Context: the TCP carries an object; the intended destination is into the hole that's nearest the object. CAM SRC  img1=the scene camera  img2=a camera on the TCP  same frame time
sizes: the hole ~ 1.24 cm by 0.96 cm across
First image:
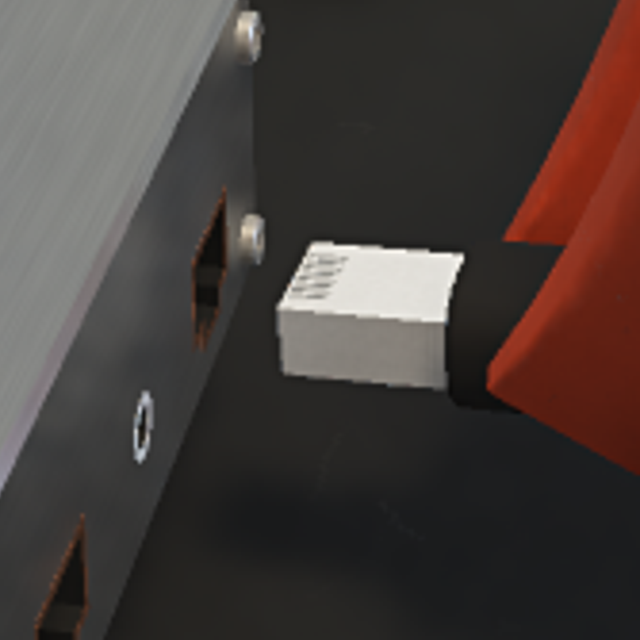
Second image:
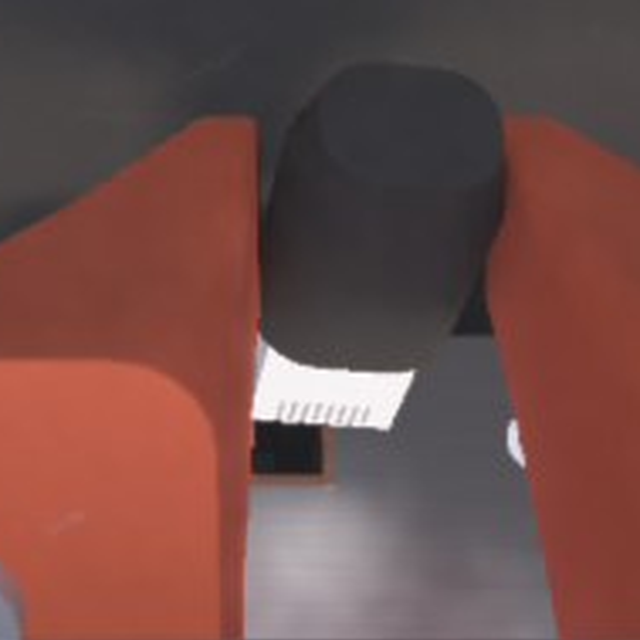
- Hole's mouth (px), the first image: [209, 268]
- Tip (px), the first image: [296, 307]
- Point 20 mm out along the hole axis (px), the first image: [429, 290]
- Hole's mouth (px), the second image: [252, 435]
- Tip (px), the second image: [318, 387]
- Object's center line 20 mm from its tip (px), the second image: [361, 267]
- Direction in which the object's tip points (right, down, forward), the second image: [-0.15, 0.63, 0.76]
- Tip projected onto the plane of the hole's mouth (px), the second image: [310, 437]
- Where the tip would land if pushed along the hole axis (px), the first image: [197, 297]

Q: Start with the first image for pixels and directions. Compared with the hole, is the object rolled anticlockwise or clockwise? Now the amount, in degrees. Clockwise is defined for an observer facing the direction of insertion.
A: 1° clockwise

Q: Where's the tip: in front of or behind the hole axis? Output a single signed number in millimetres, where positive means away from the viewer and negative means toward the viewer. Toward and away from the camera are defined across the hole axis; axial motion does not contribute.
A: -4.4

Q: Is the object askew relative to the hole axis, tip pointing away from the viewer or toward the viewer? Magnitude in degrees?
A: 5° away

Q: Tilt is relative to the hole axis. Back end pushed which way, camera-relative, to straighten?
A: Away from the camera.

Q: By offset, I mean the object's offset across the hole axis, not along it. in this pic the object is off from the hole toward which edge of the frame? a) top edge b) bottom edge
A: b

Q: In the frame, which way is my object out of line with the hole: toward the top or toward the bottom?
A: bottom

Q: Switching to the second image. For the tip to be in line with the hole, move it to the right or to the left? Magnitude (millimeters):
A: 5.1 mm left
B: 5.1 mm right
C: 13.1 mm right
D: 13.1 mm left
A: A

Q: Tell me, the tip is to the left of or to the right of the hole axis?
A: Right
